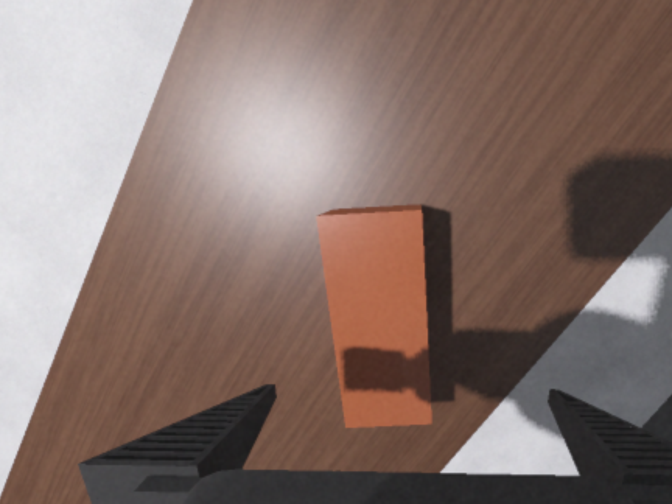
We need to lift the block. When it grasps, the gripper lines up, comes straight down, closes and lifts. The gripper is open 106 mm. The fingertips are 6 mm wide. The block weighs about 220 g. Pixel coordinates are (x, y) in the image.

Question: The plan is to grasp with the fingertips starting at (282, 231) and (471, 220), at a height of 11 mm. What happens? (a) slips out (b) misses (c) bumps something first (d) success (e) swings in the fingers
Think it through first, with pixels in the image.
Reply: Way in: clear.
The fingers overlap it by 29 mm from their tips.
Width at the pads: 50 mm
Once gripped, the pads press on it head-on.
Weight: about 220 g
Center of mass: (382, 317), 51 mm horizontally from the middle of where it's gripped
The pads can hold that.
Answer: d
